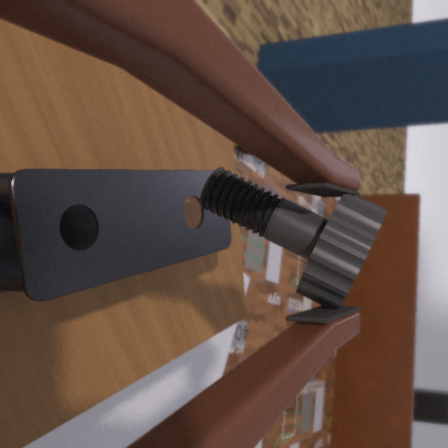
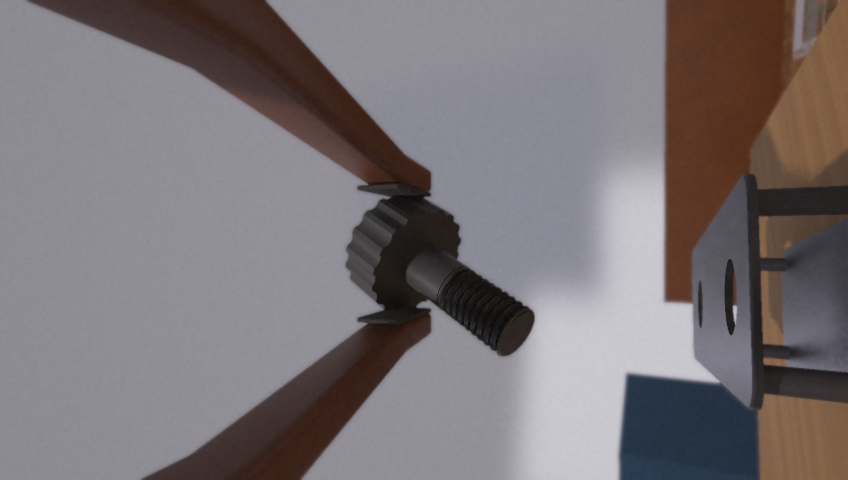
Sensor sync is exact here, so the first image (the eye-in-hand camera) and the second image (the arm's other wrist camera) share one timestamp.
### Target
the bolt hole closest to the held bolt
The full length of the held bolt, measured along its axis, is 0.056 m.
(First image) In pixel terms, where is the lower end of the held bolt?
(211, 187)
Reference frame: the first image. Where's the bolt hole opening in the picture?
(80, 227)
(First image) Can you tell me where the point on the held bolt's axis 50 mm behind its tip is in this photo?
(344, 252)
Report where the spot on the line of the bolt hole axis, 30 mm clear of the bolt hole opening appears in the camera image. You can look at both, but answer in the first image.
(150, 226)
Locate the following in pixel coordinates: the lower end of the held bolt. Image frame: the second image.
(518, 334)
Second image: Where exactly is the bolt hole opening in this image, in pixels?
(730, 296)
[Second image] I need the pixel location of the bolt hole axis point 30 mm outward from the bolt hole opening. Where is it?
(582, 290)
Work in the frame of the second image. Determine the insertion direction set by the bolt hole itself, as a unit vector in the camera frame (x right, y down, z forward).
[0.90, 0.00, -0.44]
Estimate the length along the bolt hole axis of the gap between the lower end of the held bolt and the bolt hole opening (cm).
4.8 cm
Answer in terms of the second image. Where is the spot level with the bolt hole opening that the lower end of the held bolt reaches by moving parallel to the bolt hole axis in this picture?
(724, 351)
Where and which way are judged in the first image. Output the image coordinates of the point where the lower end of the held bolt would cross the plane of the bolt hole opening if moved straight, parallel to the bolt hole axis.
(98, 191)
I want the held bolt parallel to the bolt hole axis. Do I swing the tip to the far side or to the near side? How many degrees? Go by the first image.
far side, 15°
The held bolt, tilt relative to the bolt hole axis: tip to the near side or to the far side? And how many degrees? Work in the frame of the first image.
near side, 15°
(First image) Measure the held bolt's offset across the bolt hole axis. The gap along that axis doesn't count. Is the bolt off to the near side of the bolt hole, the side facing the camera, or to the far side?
far
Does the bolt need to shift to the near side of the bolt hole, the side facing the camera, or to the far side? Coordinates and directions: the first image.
near
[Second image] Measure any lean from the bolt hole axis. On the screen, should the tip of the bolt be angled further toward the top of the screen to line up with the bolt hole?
Yes
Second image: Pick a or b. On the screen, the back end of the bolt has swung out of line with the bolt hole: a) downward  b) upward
b
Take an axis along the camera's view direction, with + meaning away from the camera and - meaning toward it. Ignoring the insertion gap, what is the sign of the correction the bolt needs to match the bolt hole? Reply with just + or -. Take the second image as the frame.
-
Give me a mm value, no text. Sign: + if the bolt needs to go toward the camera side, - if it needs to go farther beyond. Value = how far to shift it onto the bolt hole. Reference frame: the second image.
10
